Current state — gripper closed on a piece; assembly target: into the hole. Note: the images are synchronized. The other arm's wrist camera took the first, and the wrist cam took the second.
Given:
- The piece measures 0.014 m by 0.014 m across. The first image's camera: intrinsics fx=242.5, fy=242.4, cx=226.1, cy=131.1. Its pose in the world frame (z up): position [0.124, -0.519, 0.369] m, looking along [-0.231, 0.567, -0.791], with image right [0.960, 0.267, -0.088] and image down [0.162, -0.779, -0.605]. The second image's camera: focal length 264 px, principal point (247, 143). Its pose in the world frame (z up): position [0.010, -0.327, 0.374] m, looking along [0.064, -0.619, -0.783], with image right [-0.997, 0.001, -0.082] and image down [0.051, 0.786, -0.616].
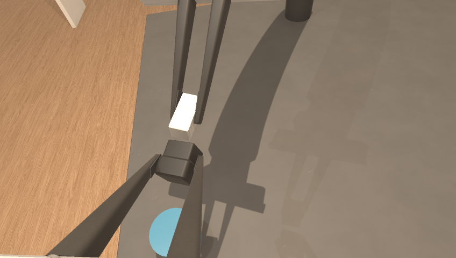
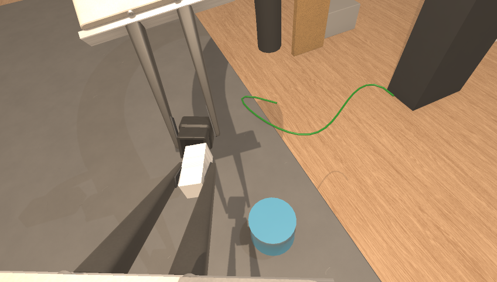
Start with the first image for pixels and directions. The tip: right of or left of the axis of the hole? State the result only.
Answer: Left
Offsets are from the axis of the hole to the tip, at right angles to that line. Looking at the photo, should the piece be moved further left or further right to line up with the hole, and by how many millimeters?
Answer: Further right, 7.4 mm
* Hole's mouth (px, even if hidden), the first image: (186, 146)
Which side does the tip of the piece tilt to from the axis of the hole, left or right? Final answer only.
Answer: Left
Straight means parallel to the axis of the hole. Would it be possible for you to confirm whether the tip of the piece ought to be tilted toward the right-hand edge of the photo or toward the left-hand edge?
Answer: It ought to be tilted toward the right-hand edge.
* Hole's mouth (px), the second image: (192, 148)
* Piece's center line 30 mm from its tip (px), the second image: (194, 189)
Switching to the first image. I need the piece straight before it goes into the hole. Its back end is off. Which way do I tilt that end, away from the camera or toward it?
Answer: Toward the camera.
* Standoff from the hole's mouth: 7.0 mm
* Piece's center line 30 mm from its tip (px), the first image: (192, 101)
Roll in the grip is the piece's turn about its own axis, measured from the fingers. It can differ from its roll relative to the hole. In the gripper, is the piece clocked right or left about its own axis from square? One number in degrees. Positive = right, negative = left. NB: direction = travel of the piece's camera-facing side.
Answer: 13.3
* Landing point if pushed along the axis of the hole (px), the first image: (176, 143)
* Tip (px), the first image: (179, 134)
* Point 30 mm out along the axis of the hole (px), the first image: (198, 109)
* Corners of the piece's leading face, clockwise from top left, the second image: (186, 146), (205, 142), (212, 155), (193, 158)
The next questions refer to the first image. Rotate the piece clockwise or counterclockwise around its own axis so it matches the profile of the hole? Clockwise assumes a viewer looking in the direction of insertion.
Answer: Clockwise
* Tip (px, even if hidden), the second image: (199, 151)
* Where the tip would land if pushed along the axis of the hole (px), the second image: (201, 144)
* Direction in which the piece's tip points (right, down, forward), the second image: [-0.01, -0.73, 0.69]
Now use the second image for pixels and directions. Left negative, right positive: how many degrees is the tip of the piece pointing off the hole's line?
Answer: -4.1°
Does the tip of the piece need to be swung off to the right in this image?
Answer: Yes.
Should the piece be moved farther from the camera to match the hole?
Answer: Yes
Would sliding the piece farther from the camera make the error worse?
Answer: No
